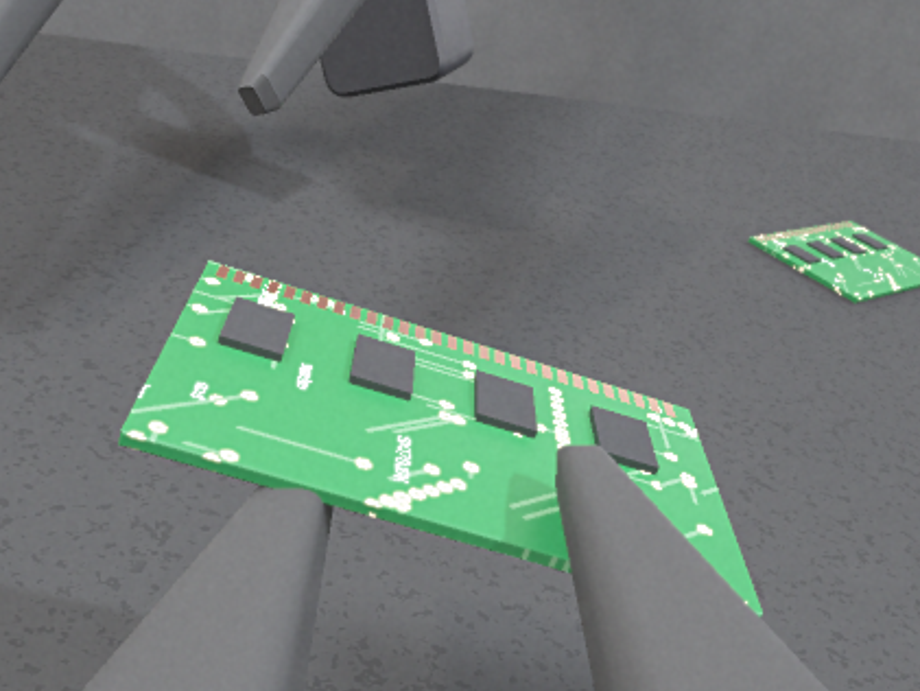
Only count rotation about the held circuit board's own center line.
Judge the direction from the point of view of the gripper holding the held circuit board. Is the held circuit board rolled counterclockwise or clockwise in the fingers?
clockwise
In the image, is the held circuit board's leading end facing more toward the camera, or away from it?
away
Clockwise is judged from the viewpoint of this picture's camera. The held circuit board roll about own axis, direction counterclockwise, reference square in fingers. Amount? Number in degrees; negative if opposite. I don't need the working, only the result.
-19
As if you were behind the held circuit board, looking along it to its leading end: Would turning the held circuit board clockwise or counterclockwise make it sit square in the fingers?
counterclockwise
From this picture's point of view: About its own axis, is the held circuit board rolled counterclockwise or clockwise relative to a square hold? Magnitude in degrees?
19° clockwise
